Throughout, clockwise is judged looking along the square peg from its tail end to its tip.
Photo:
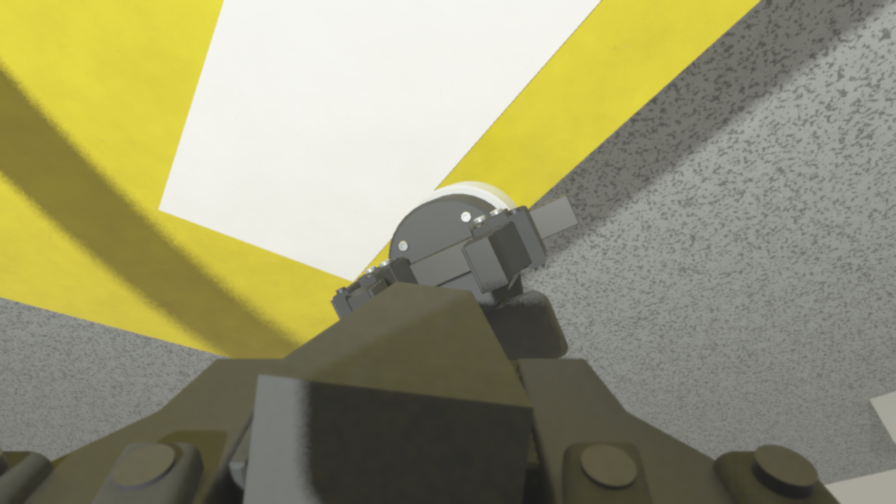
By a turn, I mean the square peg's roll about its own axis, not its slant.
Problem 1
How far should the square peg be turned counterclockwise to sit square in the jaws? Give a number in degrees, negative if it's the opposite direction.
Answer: +7
